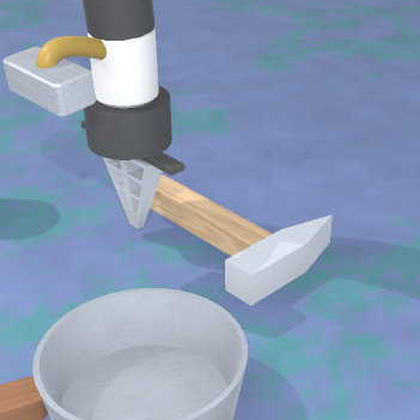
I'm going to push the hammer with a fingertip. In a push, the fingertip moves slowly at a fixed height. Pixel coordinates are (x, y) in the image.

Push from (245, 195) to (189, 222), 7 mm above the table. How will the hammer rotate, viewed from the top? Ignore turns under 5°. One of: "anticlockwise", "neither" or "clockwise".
anticlockwise
